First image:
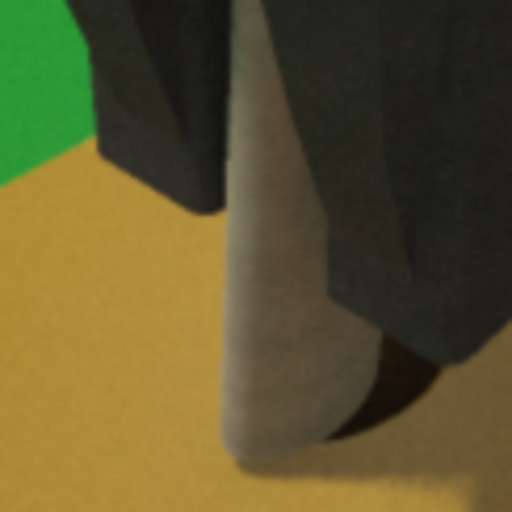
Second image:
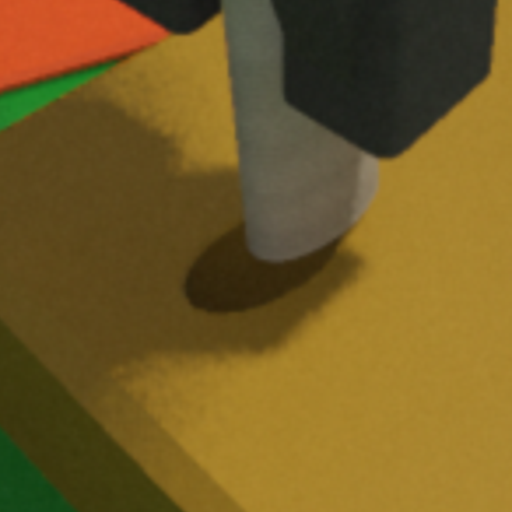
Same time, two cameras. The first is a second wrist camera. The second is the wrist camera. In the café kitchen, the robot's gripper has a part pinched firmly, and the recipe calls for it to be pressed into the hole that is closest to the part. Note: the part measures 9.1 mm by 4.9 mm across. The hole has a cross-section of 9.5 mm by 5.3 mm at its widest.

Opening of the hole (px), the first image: (360, 377)
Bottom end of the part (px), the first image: (299, 395)
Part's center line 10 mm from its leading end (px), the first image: (310, 241)
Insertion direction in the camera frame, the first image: [0.02, 0.73, 0.68]
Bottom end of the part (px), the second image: (314, 206)
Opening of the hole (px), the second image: (262, 254)
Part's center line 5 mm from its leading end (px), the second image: (308, 136)
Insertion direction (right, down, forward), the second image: [0.02, 0.73, 0.68]
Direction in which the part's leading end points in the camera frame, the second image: [0.08, 0.77, 0.63]
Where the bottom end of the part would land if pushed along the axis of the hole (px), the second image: (313, 222)
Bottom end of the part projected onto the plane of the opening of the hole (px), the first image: (300, 414)
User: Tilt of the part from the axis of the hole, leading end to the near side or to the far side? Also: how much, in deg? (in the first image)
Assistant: Far side, 3 degrees
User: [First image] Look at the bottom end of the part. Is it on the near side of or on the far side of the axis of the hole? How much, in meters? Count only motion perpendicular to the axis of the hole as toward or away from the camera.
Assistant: Near side, 0.002 m
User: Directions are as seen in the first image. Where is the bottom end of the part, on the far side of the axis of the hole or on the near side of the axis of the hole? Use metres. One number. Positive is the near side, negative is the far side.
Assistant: 0.002
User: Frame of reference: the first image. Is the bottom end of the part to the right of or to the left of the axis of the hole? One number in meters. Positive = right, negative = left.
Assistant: -0.003
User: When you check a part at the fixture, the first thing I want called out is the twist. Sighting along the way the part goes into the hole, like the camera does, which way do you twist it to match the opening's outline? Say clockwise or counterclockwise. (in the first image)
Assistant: clockwise
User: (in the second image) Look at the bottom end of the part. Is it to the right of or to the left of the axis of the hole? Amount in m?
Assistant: Right, 0.003 m
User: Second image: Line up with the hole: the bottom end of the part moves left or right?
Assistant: Left
